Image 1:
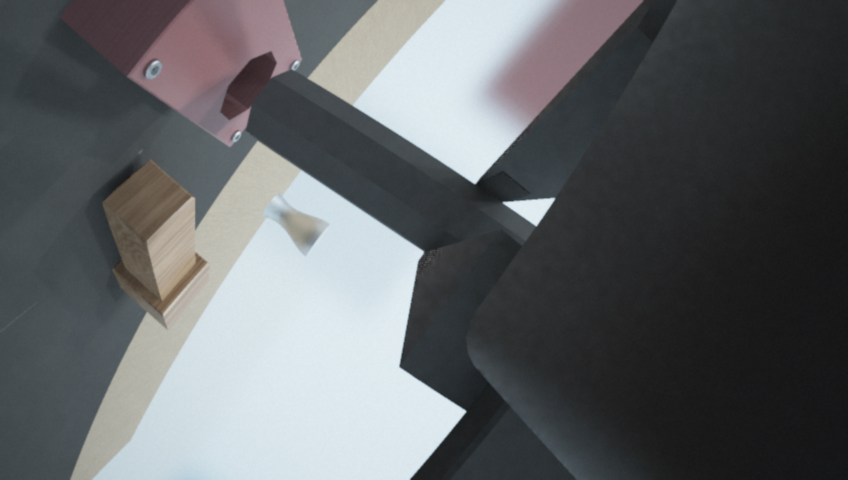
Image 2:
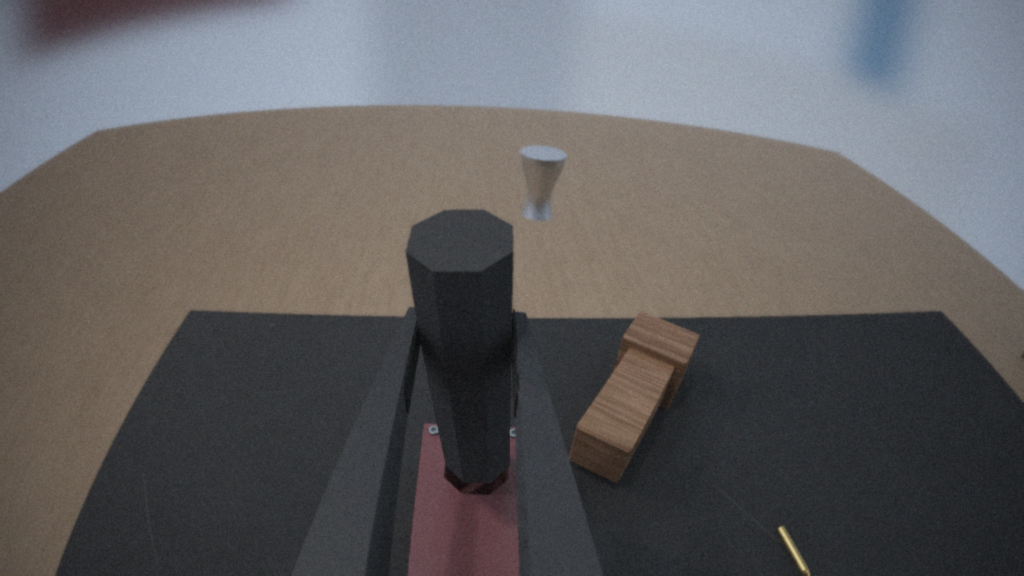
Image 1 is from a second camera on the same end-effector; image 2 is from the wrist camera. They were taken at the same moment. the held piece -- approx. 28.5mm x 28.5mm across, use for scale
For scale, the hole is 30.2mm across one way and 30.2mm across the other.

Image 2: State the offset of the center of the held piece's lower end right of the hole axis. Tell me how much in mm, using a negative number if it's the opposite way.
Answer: 1
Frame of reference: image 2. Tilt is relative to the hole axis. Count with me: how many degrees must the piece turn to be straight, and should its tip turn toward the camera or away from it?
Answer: 7 degrees, toward the camera.
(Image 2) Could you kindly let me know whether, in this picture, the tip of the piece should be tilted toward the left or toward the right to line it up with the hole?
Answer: The tip should be tilted toward the left.
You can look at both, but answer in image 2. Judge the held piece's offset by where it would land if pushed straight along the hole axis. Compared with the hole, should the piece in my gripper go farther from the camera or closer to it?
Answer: It should go farther from the camera.
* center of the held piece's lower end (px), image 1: (272, 104)
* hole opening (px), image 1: (249, 86)
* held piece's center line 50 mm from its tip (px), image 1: (380, 173)
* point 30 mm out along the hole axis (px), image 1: (306, 129)
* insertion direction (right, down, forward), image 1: [-0.79, -0.60, -0.13]
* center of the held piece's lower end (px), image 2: (477, 454)
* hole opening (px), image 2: (476, 467)
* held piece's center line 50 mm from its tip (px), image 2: (471, 390)
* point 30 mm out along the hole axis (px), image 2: (477, 429)
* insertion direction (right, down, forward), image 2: [-0.09, 0.83, 0.55]
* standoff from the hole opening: 14 mm
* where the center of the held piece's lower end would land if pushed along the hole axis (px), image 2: (477, 471)
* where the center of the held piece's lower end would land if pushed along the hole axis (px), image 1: (247, 85)
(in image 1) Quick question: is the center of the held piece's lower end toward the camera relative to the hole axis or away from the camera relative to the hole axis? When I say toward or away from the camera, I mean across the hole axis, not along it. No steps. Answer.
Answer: toward
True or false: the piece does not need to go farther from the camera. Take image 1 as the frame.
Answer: False
